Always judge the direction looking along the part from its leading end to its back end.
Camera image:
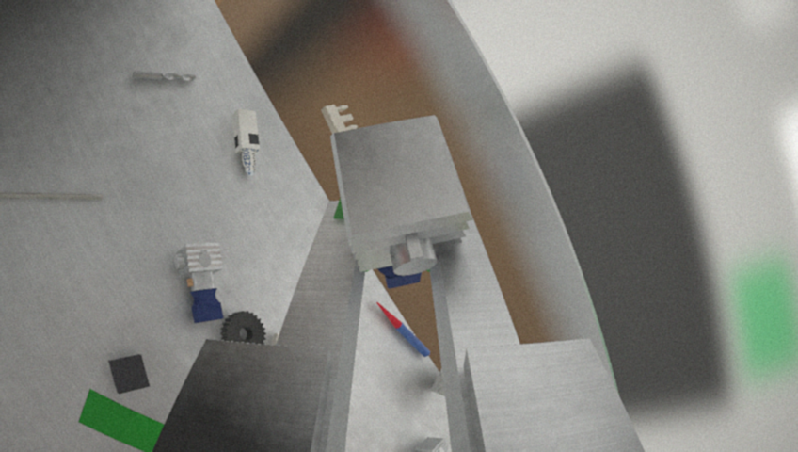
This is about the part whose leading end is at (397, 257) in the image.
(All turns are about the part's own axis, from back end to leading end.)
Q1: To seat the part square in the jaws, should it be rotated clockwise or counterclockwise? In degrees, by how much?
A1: 13 degrees counterclockwise
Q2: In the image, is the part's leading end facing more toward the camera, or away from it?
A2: away
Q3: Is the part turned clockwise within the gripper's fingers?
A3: yes
